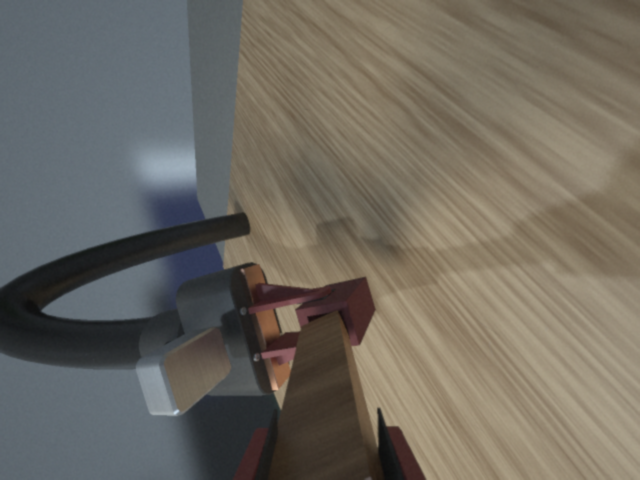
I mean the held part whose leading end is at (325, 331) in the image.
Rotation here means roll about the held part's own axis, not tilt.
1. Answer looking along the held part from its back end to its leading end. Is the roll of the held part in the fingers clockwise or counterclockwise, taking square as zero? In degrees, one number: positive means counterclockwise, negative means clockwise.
22

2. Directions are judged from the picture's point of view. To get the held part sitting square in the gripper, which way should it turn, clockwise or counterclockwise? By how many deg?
Clockwise, 22 degrees

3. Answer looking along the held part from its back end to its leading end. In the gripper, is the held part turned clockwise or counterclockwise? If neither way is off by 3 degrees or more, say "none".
Counterclockwise

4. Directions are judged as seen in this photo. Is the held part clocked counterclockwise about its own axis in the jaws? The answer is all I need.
Yes
